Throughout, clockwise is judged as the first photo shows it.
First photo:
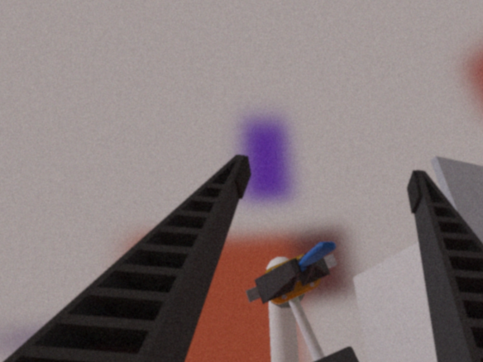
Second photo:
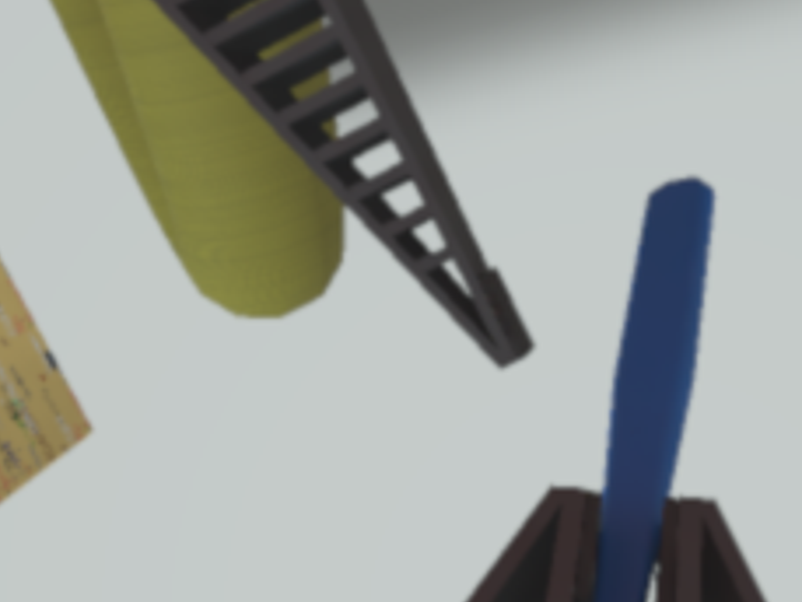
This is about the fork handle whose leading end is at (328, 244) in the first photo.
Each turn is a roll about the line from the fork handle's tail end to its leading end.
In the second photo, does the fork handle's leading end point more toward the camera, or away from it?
Away

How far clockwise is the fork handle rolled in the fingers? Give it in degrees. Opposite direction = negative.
+18

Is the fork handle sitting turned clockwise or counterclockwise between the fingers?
Clockwise
